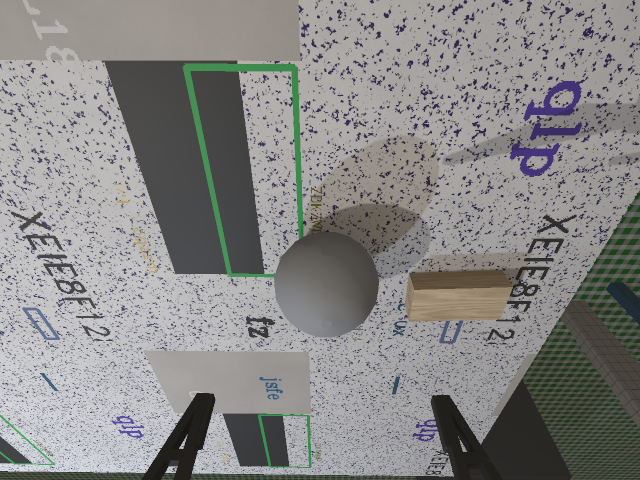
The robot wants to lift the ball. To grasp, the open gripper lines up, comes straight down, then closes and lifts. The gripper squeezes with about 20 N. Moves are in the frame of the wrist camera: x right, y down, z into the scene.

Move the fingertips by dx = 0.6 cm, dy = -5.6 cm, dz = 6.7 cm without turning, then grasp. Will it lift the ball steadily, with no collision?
No.

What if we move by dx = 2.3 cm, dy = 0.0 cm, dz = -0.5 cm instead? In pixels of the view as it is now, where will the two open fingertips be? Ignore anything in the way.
[277, 402] and [503, 404]
